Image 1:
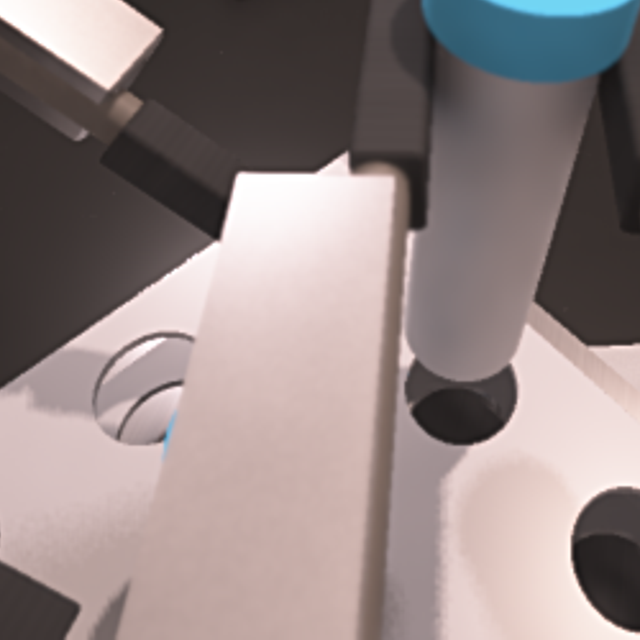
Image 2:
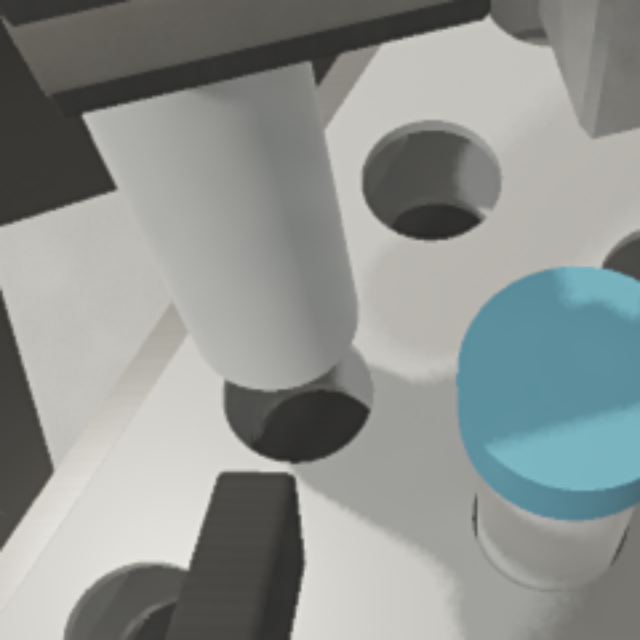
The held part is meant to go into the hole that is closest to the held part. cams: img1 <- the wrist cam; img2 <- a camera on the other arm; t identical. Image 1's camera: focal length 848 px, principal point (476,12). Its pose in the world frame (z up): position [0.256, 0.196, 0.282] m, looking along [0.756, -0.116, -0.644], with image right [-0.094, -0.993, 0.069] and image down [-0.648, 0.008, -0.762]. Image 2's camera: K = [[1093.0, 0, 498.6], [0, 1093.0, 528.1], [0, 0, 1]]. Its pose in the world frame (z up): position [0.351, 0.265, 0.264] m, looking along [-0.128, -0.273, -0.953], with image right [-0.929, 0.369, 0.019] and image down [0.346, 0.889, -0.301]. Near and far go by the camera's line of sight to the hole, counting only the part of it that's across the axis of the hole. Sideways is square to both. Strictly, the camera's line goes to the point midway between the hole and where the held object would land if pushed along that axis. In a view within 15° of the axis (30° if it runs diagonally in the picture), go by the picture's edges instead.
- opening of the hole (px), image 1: (461,387)
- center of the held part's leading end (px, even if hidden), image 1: (462,325)
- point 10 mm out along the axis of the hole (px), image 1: (464,366)
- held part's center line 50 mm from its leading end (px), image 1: (492,179)
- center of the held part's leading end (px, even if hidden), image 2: (276,318)
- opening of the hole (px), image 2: (298,392)
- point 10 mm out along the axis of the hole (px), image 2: (289,368)
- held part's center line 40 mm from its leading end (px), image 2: (216,141)
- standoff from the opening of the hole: 30 mm
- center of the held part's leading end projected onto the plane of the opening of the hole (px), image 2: (305,399)
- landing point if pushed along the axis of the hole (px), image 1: (455,390)
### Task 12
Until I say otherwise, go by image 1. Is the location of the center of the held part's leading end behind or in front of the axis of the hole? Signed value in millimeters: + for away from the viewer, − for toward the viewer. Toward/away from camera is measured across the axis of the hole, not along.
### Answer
-1
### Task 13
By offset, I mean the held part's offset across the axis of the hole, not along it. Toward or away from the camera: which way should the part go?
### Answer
Away from the camera
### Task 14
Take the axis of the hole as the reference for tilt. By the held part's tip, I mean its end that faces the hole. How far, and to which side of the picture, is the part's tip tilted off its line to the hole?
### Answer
2.7° to the left
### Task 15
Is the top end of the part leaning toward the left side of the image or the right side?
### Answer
Right side
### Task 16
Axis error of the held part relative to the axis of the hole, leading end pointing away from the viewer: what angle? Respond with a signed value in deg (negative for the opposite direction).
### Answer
0.2
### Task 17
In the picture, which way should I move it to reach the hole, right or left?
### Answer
right
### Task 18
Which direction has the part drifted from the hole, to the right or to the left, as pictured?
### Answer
It has drifted to the left.
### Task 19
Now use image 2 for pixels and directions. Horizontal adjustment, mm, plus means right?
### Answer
-1 mm
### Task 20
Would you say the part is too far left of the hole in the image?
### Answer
No
